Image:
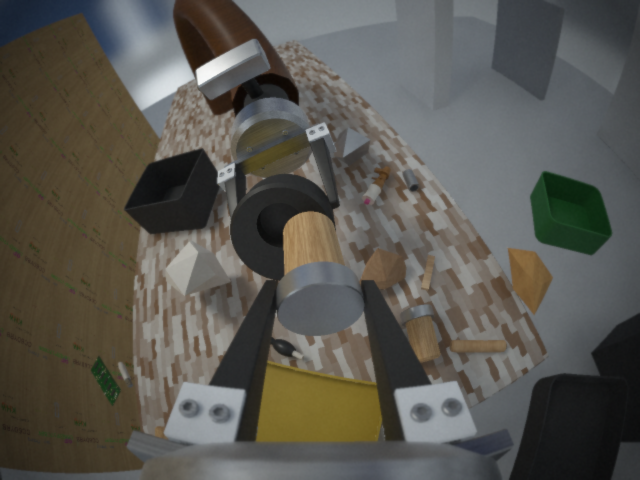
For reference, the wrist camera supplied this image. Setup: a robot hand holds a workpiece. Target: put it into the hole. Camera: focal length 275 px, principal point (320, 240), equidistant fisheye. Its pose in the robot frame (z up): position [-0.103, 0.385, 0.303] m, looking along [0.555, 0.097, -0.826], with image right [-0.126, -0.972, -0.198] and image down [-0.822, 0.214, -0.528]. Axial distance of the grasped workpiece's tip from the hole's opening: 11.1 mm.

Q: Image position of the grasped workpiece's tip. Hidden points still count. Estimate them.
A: (308, 231)
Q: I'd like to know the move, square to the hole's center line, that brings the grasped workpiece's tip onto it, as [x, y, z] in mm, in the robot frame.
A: [1.5, 17.1, 2.4]
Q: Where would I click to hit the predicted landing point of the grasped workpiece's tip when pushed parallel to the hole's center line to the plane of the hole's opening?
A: (309, 223)
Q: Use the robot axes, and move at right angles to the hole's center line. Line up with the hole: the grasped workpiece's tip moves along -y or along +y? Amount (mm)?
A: 17.1 mm +y
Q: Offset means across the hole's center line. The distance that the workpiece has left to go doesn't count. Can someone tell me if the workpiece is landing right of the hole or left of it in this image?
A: It's landing right of it.
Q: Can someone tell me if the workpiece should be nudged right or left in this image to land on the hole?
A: It should be nudged left.
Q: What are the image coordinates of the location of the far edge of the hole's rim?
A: (276, 246)
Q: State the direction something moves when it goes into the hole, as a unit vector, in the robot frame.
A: [0.85, 0.00, -0.53]
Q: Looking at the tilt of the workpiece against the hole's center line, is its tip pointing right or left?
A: Left
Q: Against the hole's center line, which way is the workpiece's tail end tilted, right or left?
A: Right
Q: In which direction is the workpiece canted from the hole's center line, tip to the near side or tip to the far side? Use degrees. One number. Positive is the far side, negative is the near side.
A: -11.8
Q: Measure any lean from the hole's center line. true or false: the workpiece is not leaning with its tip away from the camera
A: true
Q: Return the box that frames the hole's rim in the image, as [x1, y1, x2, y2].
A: [256, 202, 304, 247]
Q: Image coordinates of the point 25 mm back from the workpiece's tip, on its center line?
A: (313, 262)
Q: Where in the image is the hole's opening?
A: (280, 225)
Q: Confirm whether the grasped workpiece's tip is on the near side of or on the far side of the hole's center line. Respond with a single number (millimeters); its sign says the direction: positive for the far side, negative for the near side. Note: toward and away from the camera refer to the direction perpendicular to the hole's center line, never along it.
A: -5.3
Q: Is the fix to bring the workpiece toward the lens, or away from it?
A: Away from the lens, 5.3 mm.
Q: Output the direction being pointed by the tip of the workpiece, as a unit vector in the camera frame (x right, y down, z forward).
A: [-0.12, -0.62, 0.77]
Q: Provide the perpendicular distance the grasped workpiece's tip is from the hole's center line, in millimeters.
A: 17.4
